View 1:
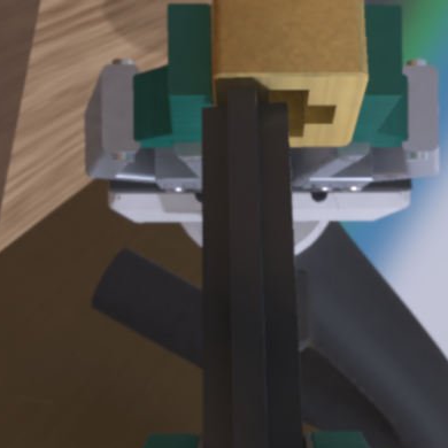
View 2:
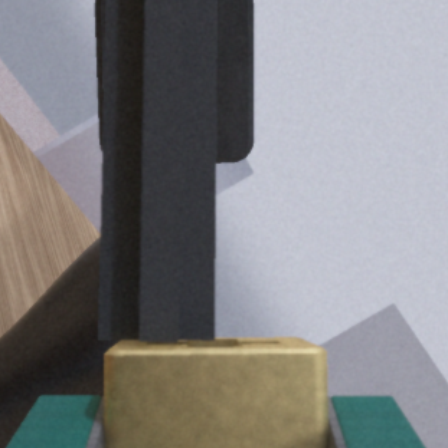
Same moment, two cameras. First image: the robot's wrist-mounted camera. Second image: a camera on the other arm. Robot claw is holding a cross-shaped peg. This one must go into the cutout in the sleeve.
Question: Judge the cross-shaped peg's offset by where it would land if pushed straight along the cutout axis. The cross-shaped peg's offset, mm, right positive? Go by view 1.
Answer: -6.3 mm
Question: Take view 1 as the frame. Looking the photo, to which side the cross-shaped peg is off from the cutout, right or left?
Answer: Left
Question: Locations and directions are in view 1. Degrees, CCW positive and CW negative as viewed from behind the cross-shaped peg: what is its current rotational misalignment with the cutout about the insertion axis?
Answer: 5°
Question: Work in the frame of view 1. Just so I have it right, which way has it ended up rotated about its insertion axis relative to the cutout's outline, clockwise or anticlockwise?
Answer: Anticlockwise
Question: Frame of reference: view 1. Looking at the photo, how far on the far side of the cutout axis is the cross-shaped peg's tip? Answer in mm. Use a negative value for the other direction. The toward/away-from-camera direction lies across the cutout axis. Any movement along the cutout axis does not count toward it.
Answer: -1.8
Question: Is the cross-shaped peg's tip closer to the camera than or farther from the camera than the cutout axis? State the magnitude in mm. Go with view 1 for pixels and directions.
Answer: 1.8 mm closer
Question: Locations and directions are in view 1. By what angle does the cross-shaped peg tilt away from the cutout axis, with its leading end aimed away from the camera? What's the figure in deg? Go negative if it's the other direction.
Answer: 1
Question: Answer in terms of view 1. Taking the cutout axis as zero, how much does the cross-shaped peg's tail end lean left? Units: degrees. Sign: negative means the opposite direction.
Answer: -1
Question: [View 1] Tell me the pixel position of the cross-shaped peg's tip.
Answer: [245, 111]
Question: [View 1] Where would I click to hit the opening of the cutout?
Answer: [287, 115]
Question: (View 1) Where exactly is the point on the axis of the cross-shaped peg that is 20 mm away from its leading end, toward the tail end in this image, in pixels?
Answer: [248, 237]
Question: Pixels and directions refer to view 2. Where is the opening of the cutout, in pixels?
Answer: [213, 342]
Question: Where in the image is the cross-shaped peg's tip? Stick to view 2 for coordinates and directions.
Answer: [156, 339]
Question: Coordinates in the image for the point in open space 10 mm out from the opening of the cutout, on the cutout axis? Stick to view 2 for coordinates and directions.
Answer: [212, 251]
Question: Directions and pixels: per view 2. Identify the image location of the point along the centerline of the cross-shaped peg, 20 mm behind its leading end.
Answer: [158, 161]
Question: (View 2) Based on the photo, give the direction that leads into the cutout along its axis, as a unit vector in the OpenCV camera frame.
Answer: [0.01, 1.00, -0.10]
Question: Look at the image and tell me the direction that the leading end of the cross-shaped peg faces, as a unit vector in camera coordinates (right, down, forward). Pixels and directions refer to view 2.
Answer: [-0.01, 0.99, -0.12]
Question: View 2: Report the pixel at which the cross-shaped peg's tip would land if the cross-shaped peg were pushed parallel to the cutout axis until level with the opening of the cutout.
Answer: [156, 342]
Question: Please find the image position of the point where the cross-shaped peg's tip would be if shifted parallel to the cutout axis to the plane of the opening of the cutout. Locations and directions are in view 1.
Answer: [245, 109]
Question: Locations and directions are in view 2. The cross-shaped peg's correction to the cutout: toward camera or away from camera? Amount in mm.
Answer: Toward camera, 1.7 mm.
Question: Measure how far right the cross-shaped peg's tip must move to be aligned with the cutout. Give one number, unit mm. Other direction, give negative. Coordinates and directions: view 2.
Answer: 6.3
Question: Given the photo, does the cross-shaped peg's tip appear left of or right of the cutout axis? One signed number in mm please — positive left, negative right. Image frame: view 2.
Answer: 6.3
